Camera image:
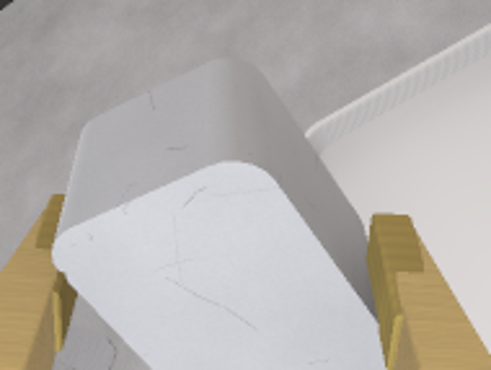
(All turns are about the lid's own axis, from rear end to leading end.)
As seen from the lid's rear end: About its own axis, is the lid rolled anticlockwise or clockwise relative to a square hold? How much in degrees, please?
32° anticlockwise

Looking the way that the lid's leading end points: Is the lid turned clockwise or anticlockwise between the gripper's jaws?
anticlockwise

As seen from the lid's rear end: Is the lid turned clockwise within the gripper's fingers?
no

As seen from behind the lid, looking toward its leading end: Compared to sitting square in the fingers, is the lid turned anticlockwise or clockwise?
anticlockwise
